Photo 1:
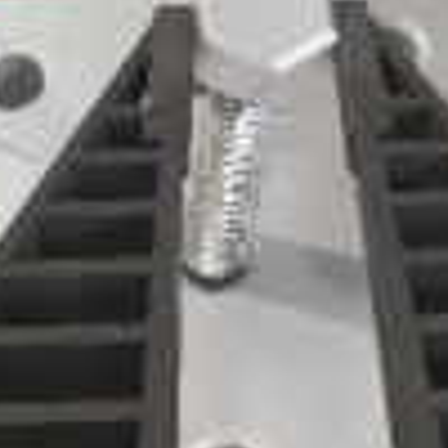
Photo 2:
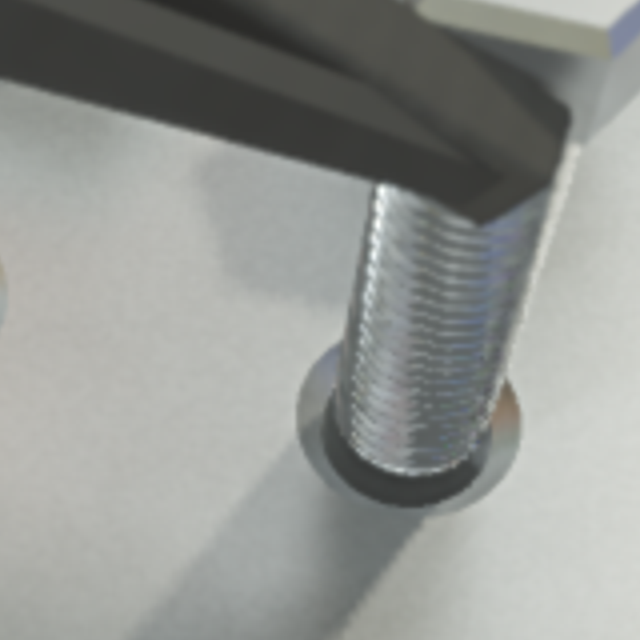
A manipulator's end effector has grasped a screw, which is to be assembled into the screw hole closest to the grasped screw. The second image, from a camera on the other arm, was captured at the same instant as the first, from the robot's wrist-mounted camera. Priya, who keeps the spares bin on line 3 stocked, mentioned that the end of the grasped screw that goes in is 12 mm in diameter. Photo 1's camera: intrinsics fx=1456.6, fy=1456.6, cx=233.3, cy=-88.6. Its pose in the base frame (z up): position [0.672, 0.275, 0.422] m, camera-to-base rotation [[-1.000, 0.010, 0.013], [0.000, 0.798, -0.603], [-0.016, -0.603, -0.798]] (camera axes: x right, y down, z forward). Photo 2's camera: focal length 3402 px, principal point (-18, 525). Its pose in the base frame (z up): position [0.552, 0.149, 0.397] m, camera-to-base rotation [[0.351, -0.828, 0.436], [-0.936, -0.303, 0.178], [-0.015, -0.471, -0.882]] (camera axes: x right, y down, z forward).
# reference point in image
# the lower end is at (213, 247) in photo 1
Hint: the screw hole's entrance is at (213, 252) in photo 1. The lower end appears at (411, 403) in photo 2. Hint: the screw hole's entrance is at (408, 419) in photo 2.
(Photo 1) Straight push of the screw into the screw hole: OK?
No. Swing the screw's top 8° to the left and 2° nearer to the camera, pivoting on its lower end. Then slide it straight in.
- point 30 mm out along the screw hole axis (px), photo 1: (208, 175)
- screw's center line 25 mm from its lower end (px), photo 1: (229, 177)
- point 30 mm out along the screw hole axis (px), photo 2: (451, 194)
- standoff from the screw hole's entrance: 2.4 mm
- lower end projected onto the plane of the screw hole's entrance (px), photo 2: (408, 419)
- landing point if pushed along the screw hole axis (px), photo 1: (214, 252)
